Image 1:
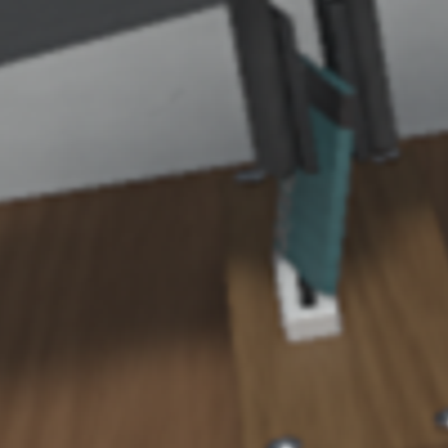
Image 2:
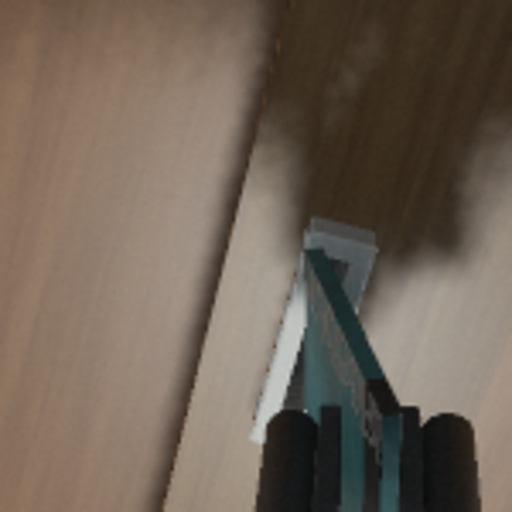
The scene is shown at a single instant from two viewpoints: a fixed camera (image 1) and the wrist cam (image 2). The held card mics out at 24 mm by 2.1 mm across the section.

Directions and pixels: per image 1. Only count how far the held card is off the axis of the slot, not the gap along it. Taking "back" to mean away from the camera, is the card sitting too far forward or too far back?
too far back

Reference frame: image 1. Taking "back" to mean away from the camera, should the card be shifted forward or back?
forward

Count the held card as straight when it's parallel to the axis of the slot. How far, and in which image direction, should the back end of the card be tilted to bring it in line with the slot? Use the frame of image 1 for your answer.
15° to the left

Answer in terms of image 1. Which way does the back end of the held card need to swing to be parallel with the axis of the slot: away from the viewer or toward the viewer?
Toward

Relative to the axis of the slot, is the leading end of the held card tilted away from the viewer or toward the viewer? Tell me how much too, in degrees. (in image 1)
4° toward

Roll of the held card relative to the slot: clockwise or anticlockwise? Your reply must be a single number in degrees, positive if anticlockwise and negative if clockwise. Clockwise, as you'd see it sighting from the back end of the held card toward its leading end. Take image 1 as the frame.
+15

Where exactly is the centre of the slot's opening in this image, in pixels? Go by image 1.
(304, 280)

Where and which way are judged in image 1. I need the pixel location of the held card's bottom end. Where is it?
(303, 274)

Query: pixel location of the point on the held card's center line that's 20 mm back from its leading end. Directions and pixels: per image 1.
(316, 149)

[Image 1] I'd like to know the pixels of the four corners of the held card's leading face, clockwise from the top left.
(273, 252), (286, 252), (335, 297), (321, 297)

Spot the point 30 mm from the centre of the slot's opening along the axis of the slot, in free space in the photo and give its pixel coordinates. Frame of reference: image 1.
(271, 95)

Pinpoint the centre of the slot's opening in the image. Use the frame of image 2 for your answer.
(310, 350)

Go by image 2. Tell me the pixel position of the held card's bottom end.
(314, 340)

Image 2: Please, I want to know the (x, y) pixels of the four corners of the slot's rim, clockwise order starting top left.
(326, 256), (350, 262), (296, 435), (274, 430)

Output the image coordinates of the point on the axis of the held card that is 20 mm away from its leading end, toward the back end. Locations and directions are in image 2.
(357, 443)

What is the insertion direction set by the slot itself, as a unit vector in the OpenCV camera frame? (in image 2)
[0.04, -0.54, 0.84]

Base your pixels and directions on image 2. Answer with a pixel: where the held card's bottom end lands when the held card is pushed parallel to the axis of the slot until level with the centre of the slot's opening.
(314, 338)

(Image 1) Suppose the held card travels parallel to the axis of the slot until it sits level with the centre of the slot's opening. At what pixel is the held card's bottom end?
(304, 276)

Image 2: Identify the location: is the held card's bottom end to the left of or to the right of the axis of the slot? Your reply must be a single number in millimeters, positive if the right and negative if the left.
0
